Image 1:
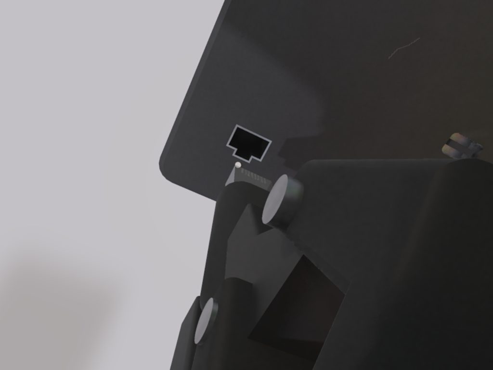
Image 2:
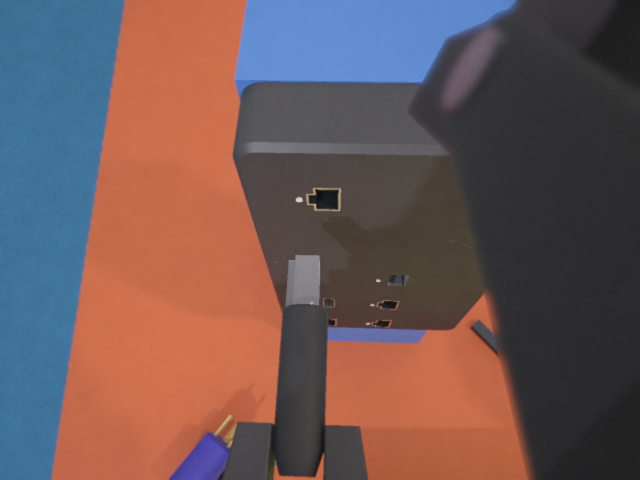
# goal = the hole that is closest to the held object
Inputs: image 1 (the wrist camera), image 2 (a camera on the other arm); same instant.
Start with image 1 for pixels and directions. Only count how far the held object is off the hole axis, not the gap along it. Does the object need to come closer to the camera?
Yes.
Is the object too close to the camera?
No.
